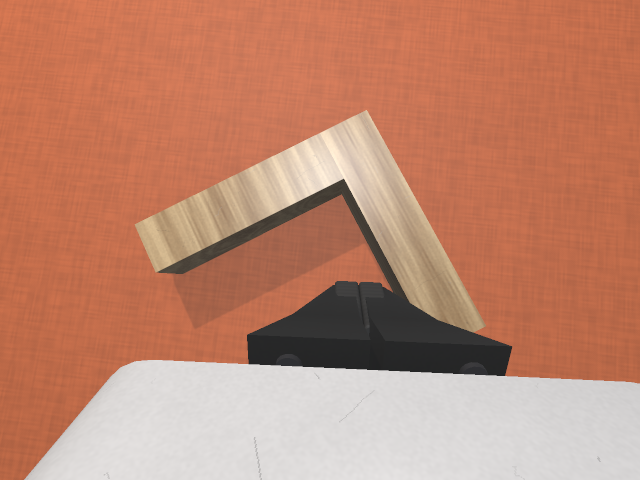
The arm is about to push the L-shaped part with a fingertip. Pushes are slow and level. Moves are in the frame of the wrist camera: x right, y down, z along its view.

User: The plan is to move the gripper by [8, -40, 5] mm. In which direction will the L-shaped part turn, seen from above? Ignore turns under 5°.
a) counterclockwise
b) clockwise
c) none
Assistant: a
